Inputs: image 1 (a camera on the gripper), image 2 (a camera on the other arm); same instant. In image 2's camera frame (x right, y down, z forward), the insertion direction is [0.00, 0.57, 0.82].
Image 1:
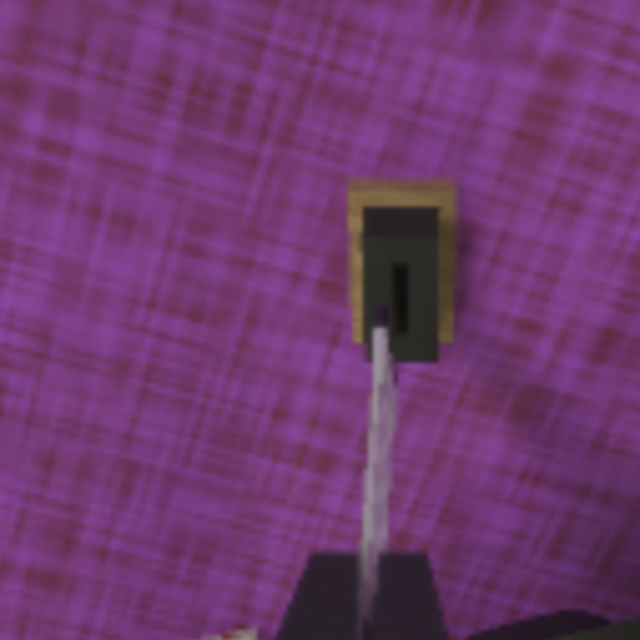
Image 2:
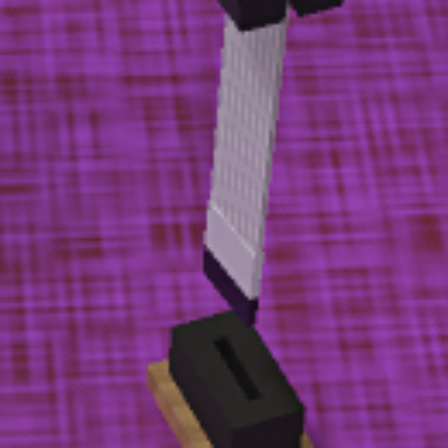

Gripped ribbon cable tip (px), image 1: [386, 341]
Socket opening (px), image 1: [400, 301]
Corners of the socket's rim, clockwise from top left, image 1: [393, 264], [407, 264], [408, 337], [394, 337]
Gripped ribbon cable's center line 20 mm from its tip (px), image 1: [379, 456]
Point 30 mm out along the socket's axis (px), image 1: [392, 464]
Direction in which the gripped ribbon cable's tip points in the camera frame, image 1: [0.00, -0.61, 0.79]
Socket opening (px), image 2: [237, 367]
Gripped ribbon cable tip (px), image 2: [229, 297]
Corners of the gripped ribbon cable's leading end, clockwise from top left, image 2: [202, 272], [211, 268], [256, 323], [246, 327]
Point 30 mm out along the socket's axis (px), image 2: [258, 149]
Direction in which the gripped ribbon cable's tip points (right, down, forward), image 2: [-0.01, 0.56, 0.83]
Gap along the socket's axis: 10 mm
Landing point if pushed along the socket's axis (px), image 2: [223, 363]
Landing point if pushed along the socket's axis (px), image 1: [389, 293]

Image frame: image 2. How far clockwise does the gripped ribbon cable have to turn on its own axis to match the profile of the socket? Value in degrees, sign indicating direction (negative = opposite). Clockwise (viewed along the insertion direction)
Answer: +7

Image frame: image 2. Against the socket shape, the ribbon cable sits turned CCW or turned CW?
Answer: CCW

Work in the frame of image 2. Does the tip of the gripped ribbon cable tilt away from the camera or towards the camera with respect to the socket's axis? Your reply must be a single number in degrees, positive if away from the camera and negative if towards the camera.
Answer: +1

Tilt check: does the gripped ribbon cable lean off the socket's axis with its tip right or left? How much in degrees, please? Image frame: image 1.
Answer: 0 deg
